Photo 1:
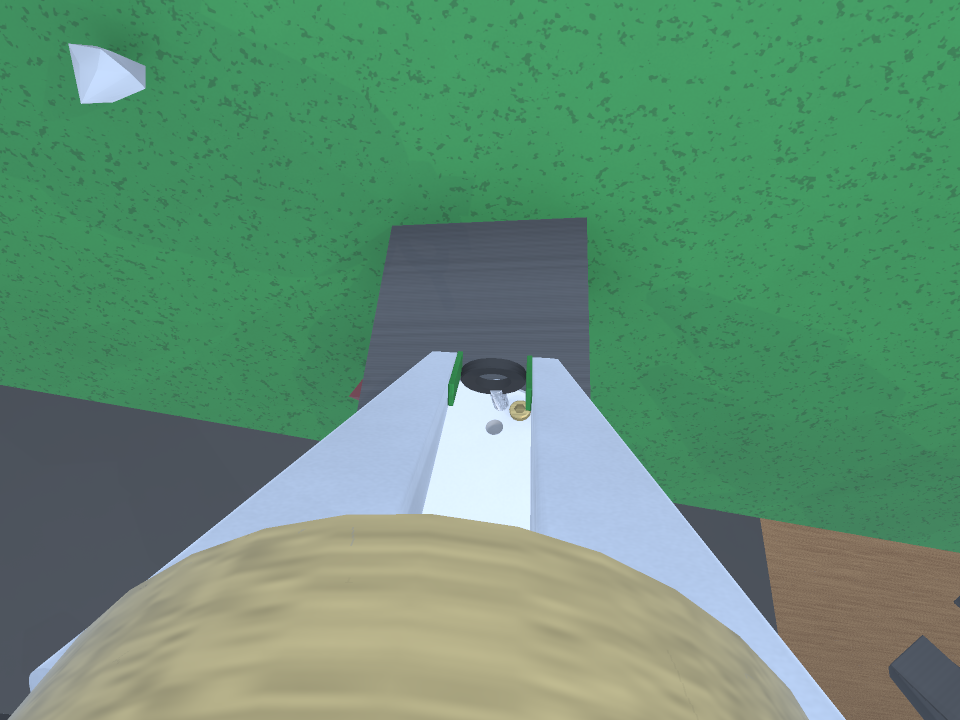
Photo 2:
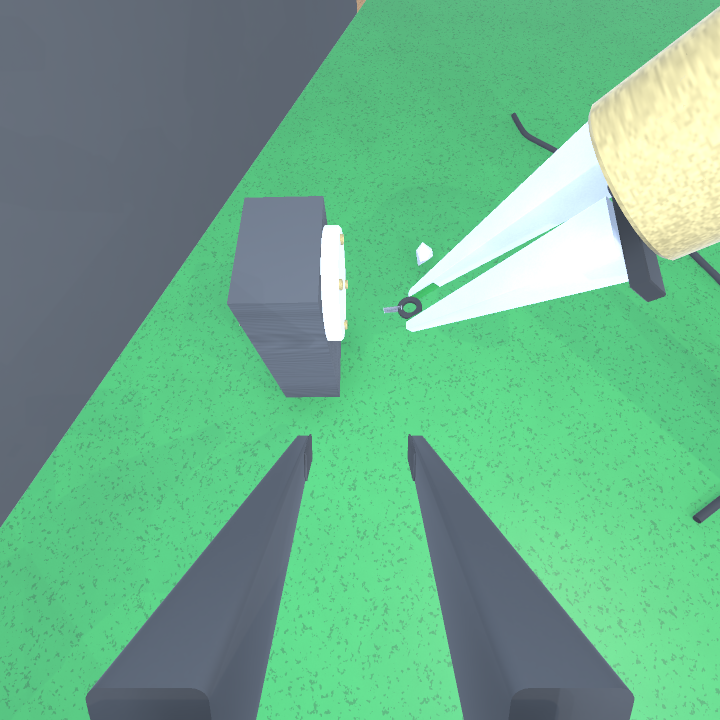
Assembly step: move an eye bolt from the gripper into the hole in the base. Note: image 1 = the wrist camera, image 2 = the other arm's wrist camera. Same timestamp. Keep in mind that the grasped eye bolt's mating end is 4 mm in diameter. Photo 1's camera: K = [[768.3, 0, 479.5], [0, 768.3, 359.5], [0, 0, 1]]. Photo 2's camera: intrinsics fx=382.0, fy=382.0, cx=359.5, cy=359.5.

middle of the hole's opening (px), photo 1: [494, 427]
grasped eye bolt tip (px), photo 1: [501, 404]
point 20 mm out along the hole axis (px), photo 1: [486, 388]
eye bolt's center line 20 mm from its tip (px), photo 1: [491, 370]
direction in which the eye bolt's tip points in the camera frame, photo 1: [0.14, 0.45, 0.88]
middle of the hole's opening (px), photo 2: [344, 311]
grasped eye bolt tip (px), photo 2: [384, 310]
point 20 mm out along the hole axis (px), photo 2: [374, 310]
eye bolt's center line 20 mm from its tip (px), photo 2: [415, 307]
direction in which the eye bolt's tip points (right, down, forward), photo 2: [-0.98, 0.08, 0.17]
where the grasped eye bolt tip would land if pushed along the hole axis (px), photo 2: [343, 311]
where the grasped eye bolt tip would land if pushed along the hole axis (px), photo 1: [510, 454]
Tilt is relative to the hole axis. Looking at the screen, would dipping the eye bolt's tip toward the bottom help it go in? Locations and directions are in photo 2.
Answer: No
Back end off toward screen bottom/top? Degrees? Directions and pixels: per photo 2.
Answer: Toward screen top, 5.1°
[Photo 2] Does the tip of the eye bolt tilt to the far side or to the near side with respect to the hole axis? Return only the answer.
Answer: far side
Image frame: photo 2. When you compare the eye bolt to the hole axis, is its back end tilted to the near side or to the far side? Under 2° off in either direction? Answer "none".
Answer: near side
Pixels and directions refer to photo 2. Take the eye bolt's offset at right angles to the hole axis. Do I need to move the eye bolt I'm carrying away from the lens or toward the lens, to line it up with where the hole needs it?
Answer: I need to move it away from the lens.
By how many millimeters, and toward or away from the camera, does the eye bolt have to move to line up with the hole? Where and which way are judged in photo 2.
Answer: 10 mm away from the camera.
